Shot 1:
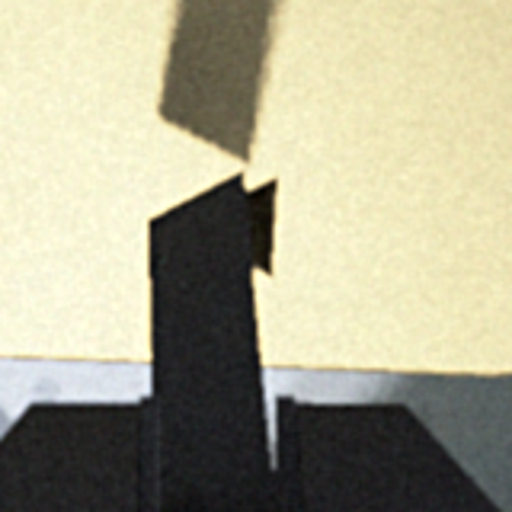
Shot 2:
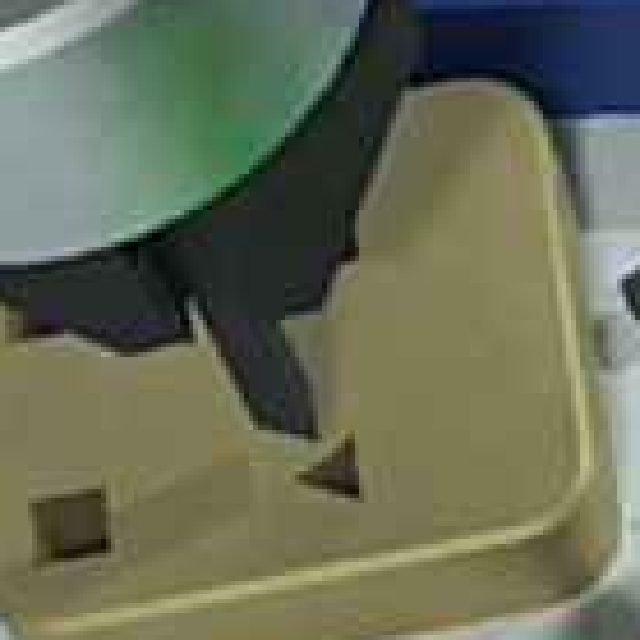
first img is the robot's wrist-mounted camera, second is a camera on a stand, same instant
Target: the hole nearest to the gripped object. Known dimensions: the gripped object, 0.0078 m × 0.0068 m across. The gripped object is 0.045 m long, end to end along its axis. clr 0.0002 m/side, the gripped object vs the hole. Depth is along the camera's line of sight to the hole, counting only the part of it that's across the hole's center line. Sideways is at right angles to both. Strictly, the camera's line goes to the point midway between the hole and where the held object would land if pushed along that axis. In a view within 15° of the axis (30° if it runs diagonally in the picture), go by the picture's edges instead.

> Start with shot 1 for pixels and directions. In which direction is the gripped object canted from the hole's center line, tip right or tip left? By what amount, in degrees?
Left, 1 deg
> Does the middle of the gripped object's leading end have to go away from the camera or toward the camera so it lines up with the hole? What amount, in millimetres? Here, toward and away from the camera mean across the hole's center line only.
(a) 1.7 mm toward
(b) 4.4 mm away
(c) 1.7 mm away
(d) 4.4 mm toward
b
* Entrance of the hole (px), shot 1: (241, 226)
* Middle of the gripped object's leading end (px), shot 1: (211, 218)
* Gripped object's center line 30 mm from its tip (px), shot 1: (229, 480)
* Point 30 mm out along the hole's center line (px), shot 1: (257, 477)
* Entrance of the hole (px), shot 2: (336, 472)
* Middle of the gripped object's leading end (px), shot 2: (296, 418)
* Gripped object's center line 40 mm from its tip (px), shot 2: (206, 238)
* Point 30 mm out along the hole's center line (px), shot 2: (268, 343)
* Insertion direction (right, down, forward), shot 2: [0.08, 0.45, 0.89]
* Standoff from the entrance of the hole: 6.3 mm
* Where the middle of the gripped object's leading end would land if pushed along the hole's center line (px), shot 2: (310, 444)
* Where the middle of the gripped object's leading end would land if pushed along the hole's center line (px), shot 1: (209, 174)
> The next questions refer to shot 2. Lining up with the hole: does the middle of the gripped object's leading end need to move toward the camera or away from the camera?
Toward
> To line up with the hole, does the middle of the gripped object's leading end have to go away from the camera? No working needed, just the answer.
No
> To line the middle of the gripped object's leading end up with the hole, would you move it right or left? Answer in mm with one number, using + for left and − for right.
-1.1
